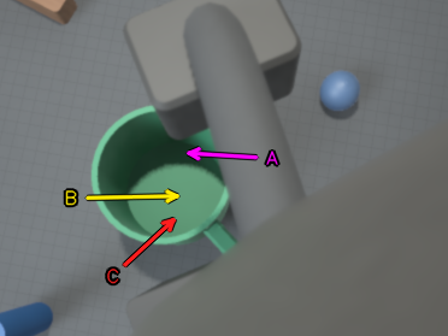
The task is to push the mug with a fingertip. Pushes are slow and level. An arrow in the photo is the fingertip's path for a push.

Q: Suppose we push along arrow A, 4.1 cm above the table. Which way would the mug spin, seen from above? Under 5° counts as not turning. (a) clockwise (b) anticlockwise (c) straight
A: b
